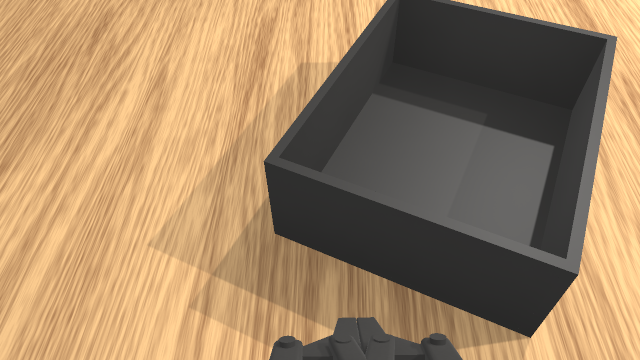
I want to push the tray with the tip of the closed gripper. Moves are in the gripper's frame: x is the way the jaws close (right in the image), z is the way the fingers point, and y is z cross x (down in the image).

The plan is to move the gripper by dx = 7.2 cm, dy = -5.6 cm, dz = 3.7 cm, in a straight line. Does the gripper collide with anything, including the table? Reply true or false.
true

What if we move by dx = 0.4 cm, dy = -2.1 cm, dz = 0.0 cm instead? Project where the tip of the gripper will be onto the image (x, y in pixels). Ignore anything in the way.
[368, 276]

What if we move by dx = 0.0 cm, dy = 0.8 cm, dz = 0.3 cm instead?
[356, 358]
